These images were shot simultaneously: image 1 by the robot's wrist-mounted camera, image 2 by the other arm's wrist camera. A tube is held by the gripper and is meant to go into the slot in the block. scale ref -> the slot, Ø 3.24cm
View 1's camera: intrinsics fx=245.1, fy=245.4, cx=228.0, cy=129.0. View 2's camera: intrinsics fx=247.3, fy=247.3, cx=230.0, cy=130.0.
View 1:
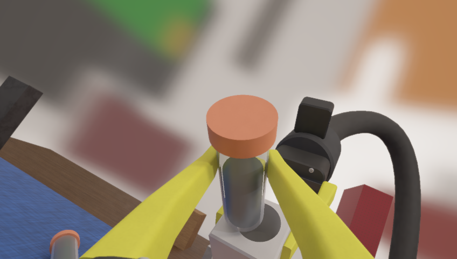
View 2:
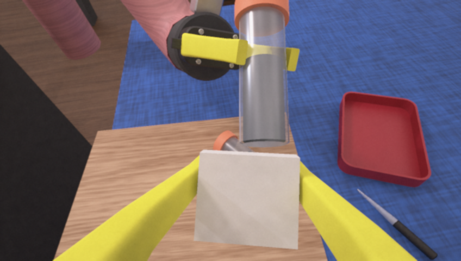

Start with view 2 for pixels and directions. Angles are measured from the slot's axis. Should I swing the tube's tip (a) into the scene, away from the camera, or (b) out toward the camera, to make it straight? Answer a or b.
a
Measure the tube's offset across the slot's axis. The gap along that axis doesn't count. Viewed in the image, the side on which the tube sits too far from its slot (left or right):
Right
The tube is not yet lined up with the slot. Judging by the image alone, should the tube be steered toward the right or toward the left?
Toward the left
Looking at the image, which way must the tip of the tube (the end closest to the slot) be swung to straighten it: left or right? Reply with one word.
left
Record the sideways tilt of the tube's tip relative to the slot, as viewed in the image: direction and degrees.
Right, 3°
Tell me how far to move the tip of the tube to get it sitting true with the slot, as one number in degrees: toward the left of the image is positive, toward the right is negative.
3°
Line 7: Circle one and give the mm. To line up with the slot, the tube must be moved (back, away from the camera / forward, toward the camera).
Forward, toward the camera, 3.0 mm
